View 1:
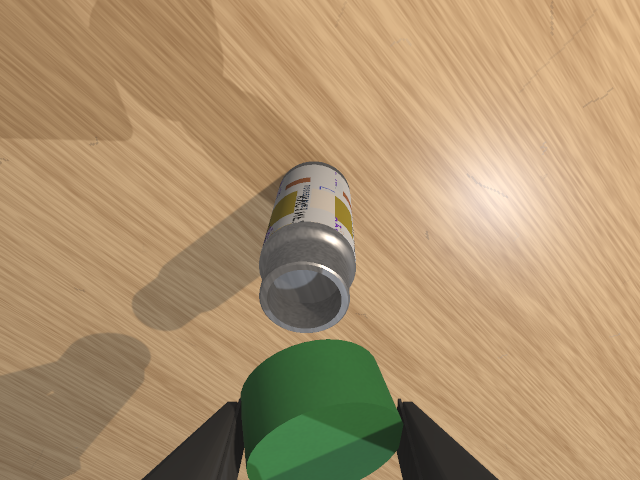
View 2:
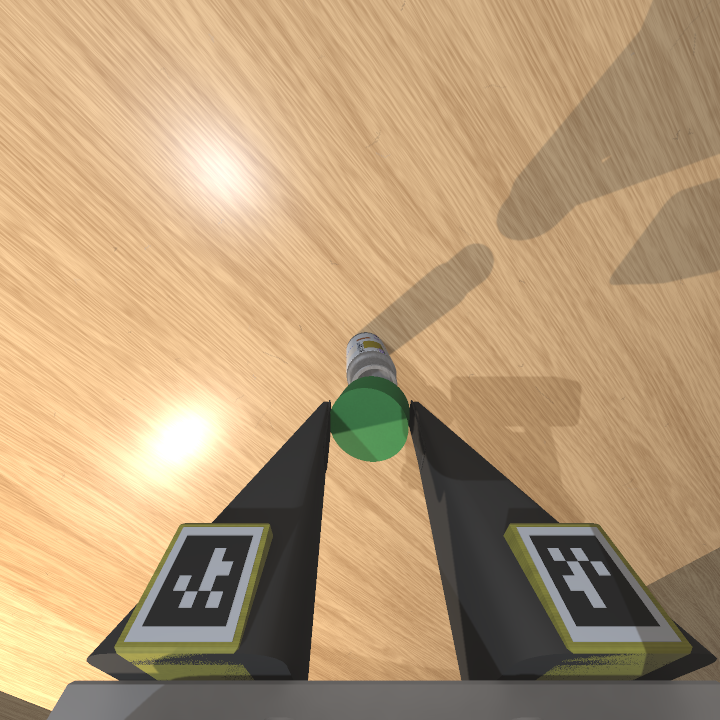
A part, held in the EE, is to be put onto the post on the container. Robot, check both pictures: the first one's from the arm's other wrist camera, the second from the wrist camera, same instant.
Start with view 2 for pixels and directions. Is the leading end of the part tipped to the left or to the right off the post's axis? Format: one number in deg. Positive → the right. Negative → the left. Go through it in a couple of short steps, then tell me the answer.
Leading end at (373, 409)
10 mm back along its center line: (369, 420)
If it were straight, that would be at (376, 421)
The difference has a component of 6.0 px to the left
At about 2.49 px/mm, that's 6.0 / 2.49 = 2.4 mm
Its rear end leans asin(2.4 / 10) = 14° that way, so its leading end points to the right
So: 14
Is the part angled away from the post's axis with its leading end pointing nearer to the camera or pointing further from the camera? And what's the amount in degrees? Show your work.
Leading end at (373, 409)
10 mm back along its center line: (369, 420)
If it were straight, that would be at (376, 421)
The difference has a component of 2.7 px nearer to the camera
At about 2.18 px/mm, that's 2.7 / 2.18 = 1.2 mm
Its rear end leans asin(1.2 / 10) = 7° that way, so its leading end points further from the camera
So: further, 7°
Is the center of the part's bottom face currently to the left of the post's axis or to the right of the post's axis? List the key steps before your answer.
Leading end at (373, 409), post at (374, 386)
Gap along the axis ≈ 28.1 mm
Pushed straight on, it lands at (368, 384)
Its miss has a component of 5.2 px to the left
Scale that way ≈ 1.86 px/mm
Offset = 5.2 / 1.86 = 2.8 mm
So: left
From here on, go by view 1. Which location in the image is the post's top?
(304, 300)
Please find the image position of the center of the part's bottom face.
(311, 387)
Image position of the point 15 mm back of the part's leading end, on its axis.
(328, 453)
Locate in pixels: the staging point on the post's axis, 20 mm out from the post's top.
(299, 354)
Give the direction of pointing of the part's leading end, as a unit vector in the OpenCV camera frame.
[-0.23, -0.55, 0.80]
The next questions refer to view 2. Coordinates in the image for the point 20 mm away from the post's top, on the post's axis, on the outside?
(378, 404)
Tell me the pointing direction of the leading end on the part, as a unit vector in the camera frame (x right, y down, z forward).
[0.23, -0.23, 0.94]
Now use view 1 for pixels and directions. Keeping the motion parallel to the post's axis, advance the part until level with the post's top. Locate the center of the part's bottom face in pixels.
(316, 305)
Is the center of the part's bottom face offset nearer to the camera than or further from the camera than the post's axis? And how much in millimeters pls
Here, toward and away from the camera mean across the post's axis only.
further, 1.4 mm
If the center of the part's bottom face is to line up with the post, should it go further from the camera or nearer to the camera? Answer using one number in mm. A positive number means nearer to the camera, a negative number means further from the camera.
1.4
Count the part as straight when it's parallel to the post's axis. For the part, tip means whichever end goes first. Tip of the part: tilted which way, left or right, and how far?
15° to the left
